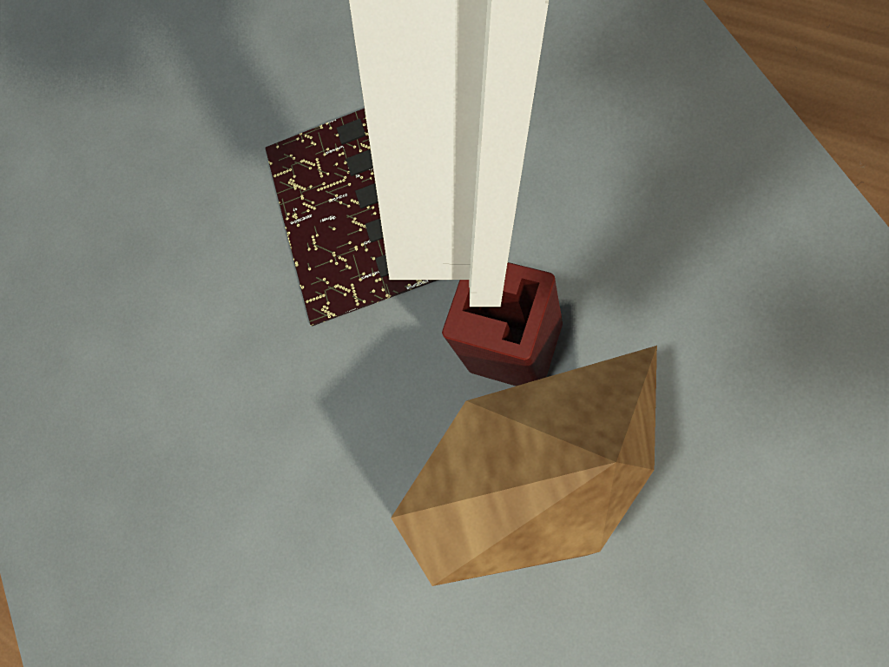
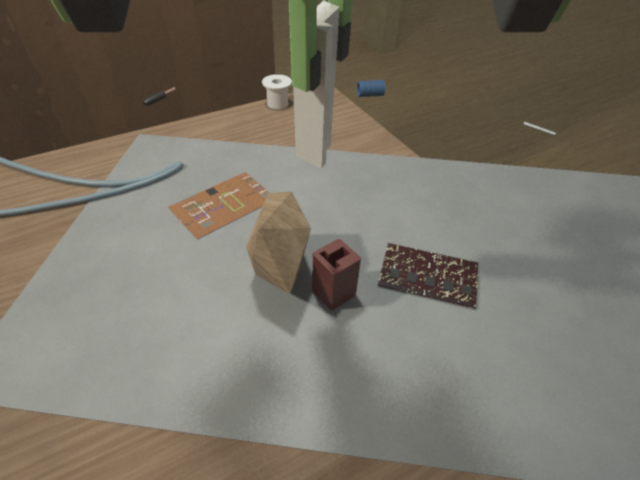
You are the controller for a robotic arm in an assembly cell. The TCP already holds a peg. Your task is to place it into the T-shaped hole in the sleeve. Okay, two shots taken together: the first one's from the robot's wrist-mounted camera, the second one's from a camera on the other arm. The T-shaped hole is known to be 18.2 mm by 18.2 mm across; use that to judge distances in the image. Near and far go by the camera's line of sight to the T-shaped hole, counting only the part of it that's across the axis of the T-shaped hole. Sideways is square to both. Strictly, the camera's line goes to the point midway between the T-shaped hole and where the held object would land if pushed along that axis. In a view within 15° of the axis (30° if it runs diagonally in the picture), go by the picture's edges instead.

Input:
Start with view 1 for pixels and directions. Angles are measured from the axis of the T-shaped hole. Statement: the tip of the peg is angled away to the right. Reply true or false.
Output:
false

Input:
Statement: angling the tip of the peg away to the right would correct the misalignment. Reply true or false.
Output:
true

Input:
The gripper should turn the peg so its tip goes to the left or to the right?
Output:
So the tip goes to the right.

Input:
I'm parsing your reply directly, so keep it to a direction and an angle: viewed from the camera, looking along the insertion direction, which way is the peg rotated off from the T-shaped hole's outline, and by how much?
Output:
counterclockwise 20°

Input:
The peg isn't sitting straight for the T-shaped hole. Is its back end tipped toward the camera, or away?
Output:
Away

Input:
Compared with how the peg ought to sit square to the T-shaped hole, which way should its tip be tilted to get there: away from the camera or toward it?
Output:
Away from the camera

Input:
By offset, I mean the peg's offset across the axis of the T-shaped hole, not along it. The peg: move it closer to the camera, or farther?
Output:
Farther

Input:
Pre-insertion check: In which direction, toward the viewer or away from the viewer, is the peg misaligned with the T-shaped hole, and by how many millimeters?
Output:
Toward the viewer, 17.4 mm

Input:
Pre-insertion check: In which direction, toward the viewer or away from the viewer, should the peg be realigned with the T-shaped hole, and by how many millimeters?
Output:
Away from the viewer, 17.4 mm
